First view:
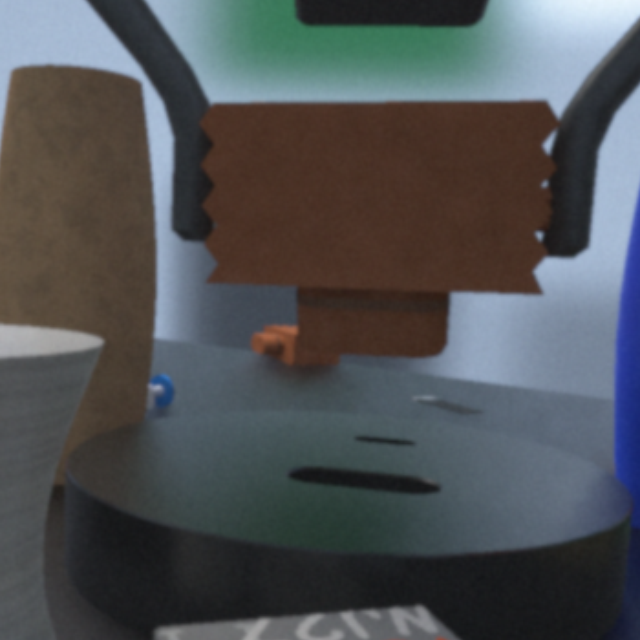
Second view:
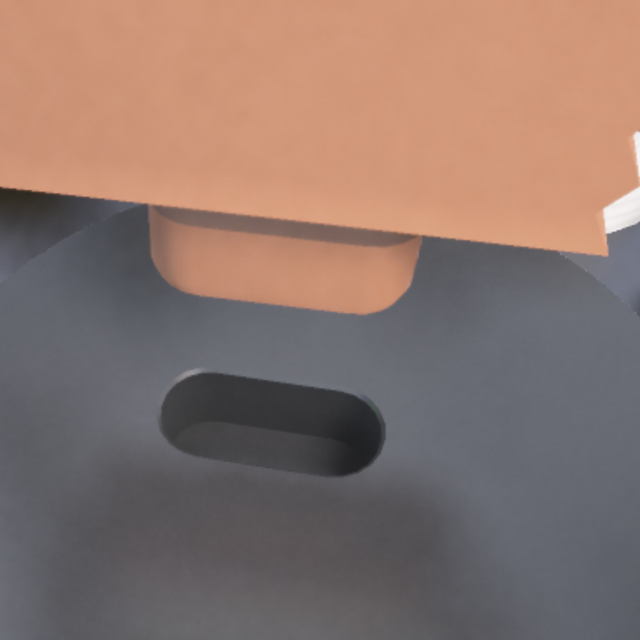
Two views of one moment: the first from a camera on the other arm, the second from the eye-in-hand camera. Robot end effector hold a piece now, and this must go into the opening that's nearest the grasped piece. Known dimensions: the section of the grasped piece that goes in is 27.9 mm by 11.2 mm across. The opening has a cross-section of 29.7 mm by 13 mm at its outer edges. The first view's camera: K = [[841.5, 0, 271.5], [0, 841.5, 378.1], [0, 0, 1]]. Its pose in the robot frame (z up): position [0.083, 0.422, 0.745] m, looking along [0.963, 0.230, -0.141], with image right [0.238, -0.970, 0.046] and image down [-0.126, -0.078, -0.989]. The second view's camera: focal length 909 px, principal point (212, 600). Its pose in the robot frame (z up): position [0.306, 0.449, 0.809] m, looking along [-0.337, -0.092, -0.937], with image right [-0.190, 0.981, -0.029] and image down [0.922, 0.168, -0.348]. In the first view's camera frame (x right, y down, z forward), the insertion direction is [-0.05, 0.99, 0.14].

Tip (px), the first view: (370, 347)
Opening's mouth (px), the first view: (363, 479)
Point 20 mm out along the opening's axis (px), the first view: (369, 377)
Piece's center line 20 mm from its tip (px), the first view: (374, 240)
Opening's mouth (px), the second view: (270, 420)
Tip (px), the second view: (280, 270)
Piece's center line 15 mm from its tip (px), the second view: (292, 137)
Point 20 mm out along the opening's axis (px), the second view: (275, 325)
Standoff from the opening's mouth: 26 mm
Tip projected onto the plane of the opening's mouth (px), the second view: (272, 403)
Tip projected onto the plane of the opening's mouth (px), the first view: (362, 483)
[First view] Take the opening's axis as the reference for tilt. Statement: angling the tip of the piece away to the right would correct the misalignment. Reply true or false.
false
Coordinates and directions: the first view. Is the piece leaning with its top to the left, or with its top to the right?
Top to the left
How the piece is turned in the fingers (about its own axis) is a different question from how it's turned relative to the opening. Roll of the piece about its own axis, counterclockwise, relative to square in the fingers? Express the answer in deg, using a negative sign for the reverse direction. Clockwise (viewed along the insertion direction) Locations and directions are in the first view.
-4
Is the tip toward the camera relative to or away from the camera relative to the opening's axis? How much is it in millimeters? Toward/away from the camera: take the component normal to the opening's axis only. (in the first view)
Toward, 3 mm
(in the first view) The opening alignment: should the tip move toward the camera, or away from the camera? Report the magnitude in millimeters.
Away, 3 mm
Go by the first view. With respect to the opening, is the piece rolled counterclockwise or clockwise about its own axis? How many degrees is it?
Counterclockwise, 2°
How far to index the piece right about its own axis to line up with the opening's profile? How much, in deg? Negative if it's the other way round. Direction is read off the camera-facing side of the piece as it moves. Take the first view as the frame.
-2
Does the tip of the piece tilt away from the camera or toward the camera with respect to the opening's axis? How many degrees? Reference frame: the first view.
Away, 10°
